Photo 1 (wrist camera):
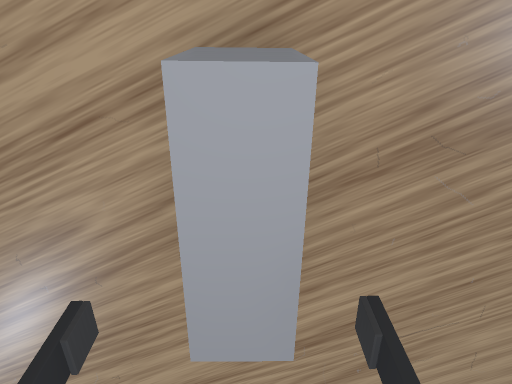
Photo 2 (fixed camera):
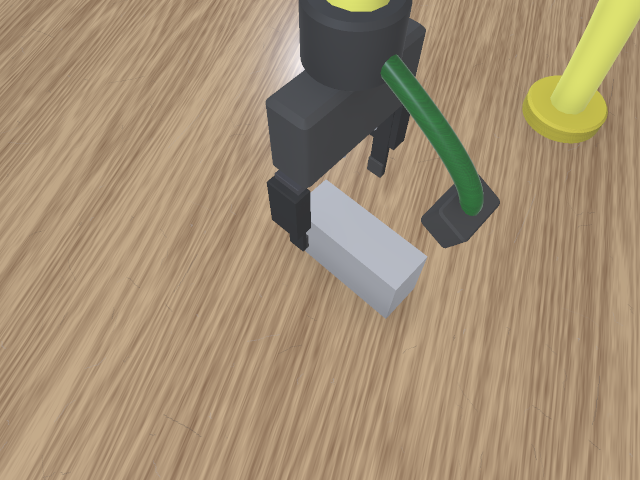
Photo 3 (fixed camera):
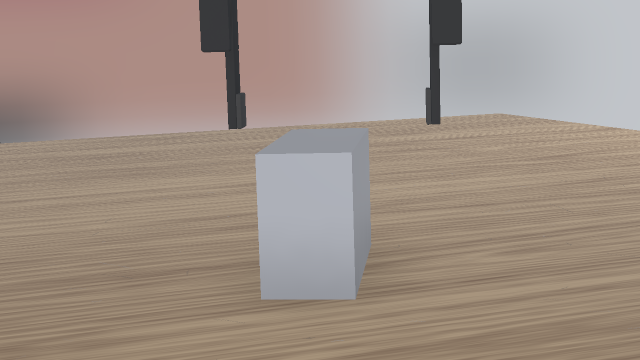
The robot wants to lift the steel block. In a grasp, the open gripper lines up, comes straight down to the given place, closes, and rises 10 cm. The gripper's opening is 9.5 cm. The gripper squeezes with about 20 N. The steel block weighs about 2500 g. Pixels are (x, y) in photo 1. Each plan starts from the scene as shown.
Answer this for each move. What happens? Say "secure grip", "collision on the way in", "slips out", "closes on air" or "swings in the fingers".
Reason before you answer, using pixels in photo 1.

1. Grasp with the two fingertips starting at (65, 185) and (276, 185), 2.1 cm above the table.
Way in: a finger hits the steel block at (292, 219).
Answer: collision on the way in

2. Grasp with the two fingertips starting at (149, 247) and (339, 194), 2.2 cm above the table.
Way in: clear.
The fingers overlap it by 4.4 cm from their tips.
Width at the pads: 4.8 cm
Once gripped, the pads press on it about 20° from head-on.
Weight: about 2500 g
Center of mass: (243, 199), 1.7 cm horizontally from the middle of where it's gripped
That's more twist than the pads can resist.
Answer: swings in the fingers
